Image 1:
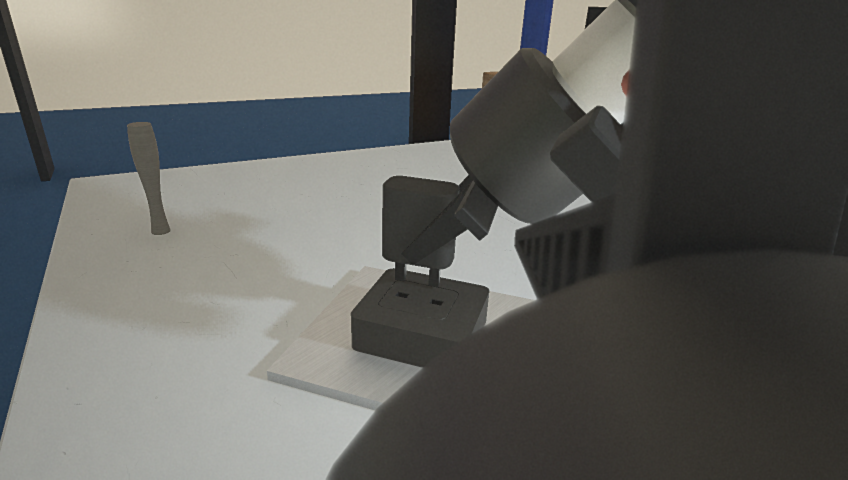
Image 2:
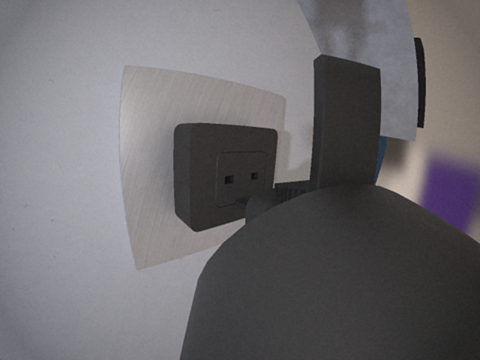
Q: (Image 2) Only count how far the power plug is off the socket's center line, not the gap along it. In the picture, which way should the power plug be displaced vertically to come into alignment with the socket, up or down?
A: Up
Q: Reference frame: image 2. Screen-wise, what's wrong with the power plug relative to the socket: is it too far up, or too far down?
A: It's too far down on the screen.
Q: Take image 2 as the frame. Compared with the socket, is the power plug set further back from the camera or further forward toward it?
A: Further back
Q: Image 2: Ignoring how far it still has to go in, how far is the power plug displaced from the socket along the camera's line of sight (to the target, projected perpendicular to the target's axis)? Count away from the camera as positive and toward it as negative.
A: +11.5 mm
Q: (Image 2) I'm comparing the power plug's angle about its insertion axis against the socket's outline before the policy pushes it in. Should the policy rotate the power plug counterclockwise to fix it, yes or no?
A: No.
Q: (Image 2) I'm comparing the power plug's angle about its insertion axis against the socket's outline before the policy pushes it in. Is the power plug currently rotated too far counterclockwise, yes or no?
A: Yes.
